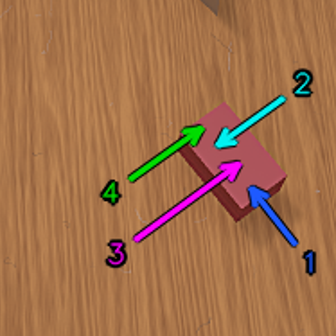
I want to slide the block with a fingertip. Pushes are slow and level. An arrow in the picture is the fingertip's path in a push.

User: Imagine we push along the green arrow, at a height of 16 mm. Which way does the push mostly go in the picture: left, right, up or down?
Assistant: right

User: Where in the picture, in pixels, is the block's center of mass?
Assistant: [230, 162]

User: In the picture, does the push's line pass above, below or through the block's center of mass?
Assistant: Above it

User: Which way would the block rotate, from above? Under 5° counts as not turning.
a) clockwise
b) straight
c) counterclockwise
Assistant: a
